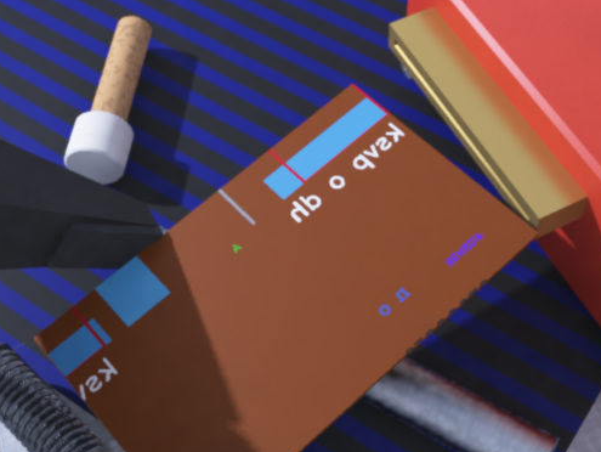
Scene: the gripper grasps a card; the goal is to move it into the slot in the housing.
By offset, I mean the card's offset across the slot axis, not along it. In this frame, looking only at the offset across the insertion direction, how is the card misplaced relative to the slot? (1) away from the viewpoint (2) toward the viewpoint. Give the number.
2

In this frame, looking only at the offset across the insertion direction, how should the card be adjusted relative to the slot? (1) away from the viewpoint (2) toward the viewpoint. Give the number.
1

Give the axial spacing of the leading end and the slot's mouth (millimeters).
8.7 mm

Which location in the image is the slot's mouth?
(457, 125)

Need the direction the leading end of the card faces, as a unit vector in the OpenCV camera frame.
[0.75, -0.60, 0.29]

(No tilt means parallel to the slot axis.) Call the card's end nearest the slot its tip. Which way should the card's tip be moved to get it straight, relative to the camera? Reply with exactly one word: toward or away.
toward

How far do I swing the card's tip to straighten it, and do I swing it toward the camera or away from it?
2°, toward the camera

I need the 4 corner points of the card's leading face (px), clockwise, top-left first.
(357, 86), (534, 228), (534, 230), (357, 88)

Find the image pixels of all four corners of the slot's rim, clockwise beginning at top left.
(397, 44), (525, 212), (524, 215), (397, 48)

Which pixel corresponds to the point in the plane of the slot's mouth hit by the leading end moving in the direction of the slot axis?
(476, 139)

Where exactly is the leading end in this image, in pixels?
(440, 154)

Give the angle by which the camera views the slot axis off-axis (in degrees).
68 degrees

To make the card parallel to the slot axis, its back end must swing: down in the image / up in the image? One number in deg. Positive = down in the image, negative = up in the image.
-16

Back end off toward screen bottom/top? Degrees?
Toward screen bottom, 16°
